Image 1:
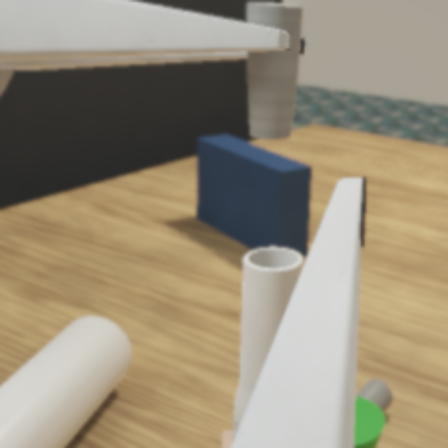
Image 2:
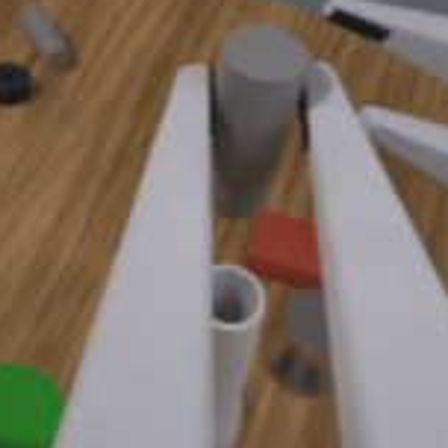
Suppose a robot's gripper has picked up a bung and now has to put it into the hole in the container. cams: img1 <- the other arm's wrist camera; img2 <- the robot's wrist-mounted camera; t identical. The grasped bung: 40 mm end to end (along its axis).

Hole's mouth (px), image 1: [273, 258]
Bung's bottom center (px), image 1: [270, 134]
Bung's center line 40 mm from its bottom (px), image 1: [275, 6]
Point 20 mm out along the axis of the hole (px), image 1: [275, 197]
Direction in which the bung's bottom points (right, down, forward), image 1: [-0.06, 0.98, 0.18]
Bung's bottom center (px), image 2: [234, 196]
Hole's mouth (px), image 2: [228, 295]
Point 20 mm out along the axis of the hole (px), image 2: [240, 241]
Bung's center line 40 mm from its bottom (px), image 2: [265, 54]
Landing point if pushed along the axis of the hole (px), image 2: [211, 306]
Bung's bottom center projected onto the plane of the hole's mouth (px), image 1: [266, 252]
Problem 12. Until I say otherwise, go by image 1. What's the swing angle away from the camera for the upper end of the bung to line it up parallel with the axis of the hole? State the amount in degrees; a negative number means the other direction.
0
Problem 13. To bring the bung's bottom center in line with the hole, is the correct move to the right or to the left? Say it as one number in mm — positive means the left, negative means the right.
-2.3
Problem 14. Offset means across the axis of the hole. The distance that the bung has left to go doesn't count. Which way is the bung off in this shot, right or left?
It's off to the left.
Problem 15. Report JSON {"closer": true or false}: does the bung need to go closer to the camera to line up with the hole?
{"closer": true}
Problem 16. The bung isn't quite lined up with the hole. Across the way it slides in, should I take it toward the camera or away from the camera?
toward
